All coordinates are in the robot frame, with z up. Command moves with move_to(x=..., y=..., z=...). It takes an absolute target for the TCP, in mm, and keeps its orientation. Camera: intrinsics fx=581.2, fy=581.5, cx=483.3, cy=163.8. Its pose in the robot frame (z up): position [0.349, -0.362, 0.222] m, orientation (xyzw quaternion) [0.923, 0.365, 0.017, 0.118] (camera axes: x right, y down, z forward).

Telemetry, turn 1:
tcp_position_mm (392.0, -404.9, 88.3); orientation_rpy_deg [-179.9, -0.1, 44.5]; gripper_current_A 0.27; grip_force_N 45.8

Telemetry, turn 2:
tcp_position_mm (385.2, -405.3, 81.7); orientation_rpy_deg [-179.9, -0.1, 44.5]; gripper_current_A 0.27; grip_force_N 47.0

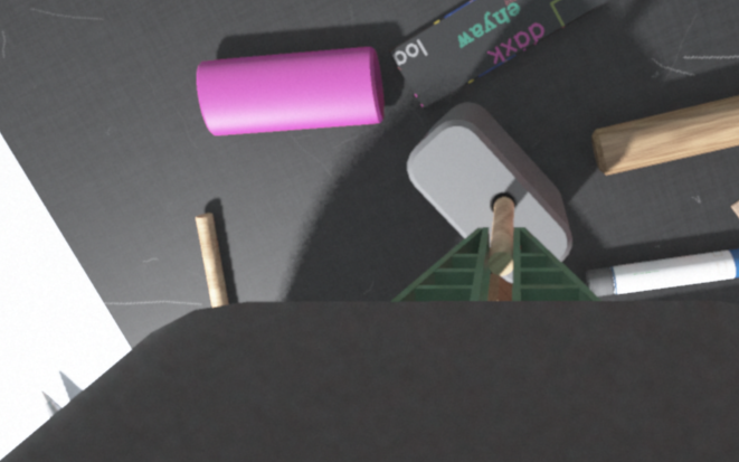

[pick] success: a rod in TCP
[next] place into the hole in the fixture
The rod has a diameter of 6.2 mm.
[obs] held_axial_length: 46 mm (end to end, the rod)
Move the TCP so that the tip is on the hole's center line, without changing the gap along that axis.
move_to(x=384.5, y=-404.9, z=81.7)
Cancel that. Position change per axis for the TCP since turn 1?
(-6.8, -0.4, -6.6)
